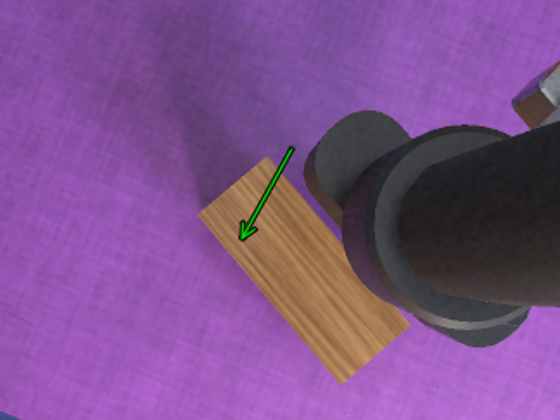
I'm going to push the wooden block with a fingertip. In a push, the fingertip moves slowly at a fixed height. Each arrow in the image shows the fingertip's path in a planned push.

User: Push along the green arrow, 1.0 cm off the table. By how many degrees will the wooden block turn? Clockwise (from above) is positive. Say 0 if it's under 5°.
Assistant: -36
